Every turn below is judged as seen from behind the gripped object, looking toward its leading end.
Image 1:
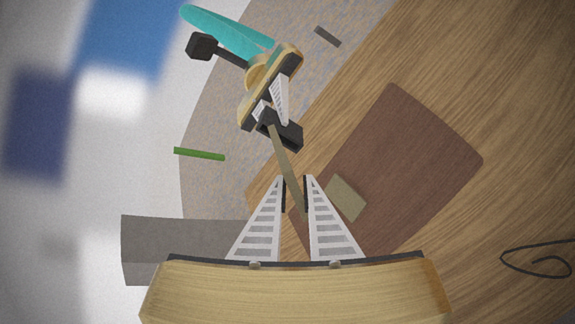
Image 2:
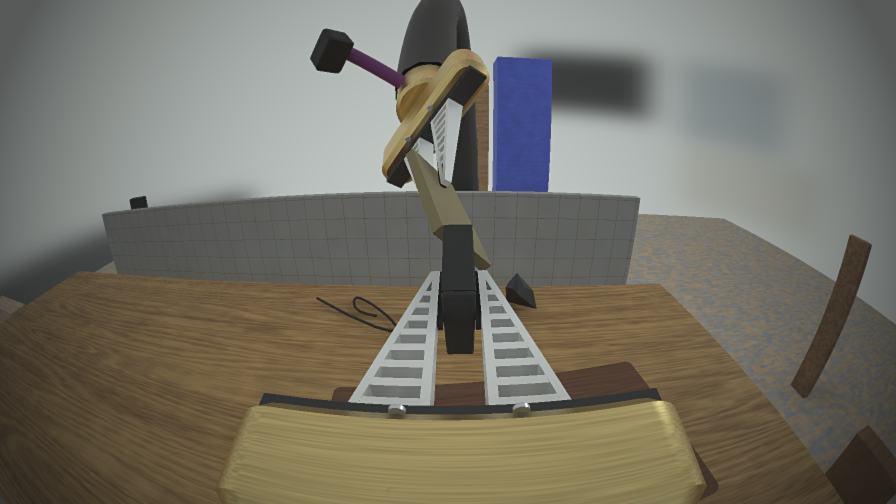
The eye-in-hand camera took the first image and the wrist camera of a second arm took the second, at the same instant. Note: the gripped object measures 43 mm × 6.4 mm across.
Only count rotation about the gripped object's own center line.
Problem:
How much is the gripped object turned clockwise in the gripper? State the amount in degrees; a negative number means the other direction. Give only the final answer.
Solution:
-18
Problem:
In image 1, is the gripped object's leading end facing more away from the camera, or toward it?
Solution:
away
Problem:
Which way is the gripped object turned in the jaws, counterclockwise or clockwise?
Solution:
counterclockwise
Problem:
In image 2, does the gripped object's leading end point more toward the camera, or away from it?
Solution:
toward
